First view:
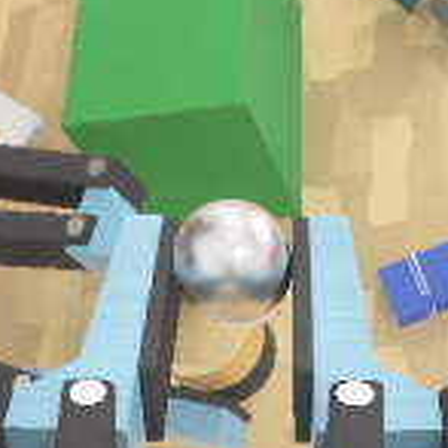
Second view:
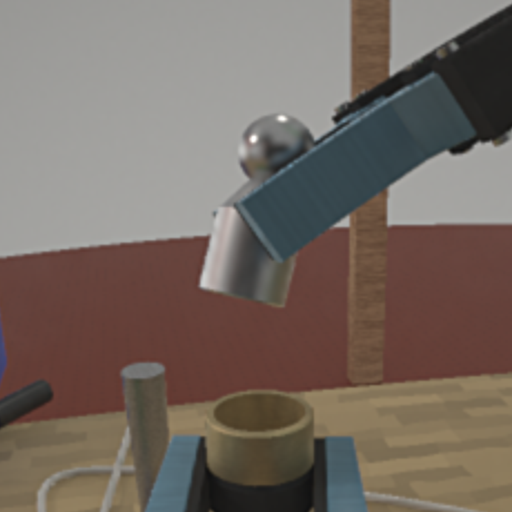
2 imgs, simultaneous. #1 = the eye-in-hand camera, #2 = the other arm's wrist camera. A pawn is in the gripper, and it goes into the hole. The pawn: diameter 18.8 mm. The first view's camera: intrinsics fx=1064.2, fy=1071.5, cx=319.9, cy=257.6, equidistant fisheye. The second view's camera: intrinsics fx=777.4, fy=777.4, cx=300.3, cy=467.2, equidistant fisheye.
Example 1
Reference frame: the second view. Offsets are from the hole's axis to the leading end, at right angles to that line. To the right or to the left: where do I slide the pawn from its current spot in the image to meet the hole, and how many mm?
To the right, 3.2 mm

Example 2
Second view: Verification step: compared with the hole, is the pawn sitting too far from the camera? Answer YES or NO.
YES

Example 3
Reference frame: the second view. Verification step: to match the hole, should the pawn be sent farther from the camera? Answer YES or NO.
NO

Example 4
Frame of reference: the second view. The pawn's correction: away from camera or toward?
Toward the camera.

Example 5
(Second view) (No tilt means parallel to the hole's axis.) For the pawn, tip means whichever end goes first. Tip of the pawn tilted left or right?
Left

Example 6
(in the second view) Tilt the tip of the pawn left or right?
Right

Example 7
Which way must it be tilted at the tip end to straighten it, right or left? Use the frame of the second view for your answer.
right

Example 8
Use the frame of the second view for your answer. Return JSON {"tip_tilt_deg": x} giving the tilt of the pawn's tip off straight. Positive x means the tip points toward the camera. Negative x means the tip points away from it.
{"tip_tilt_deg": 16}
